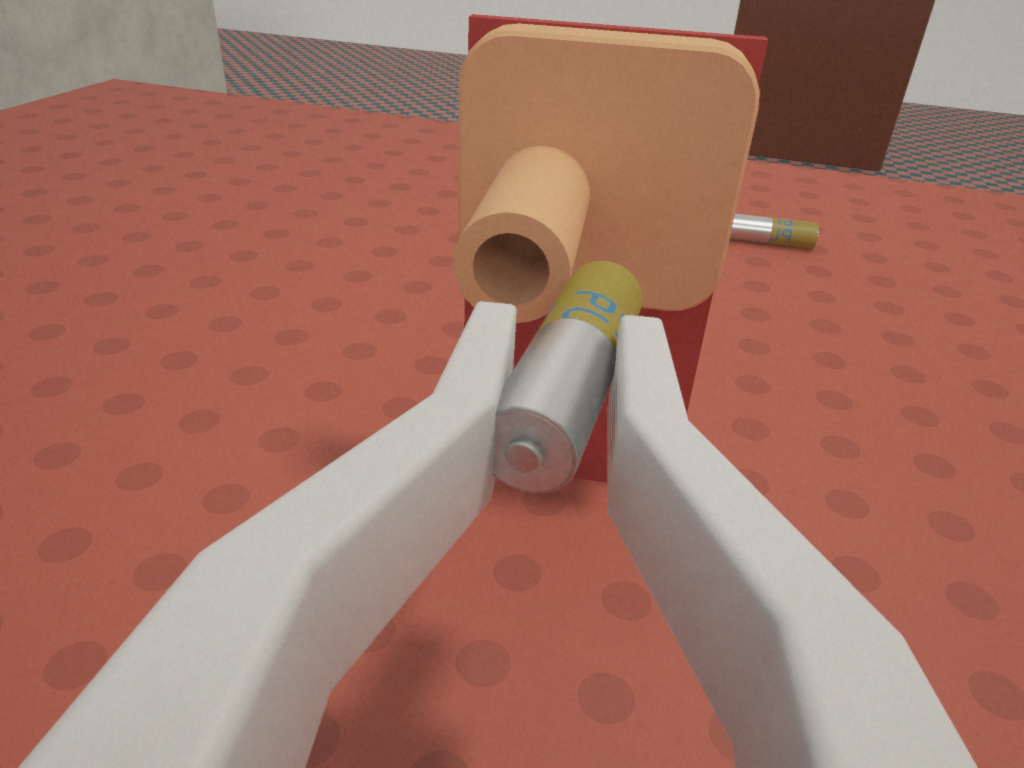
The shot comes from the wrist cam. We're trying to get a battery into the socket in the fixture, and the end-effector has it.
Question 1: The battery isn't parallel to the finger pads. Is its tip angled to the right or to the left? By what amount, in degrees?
right, 12°

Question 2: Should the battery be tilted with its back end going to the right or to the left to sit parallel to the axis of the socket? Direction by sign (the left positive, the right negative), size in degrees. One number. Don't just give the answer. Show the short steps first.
Tip at [604, 296]
50 mm back along its center line: [525, 453]
If it were straight, that would be at [578, 464]
The difference has a component of 53.7 px to the left
At about 7.57 px/mm, that's 53.7 / 7.57 = 7.1 mm
Its back end leans asin(7.1 / 50) = 8° that way, so its tip points to the right
Answer: -8

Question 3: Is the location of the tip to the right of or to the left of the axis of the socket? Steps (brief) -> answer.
Tip at [604, 296], socket at [510, 270]
Gap along the axis ≈ 2.5 mm
Pushed straight in, it lands at [605, 290]
Its miss has a component of 96.3 px to the right
Scale that way ≈ 5.27 px/mm
Offset = 96.3 / 5.27 = 18.3 mm
Answer: right
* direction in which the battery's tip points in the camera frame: [0.31, -0.51, 0.80]
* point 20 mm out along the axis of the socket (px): [490, 319]
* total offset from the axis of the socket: 18.3 mm
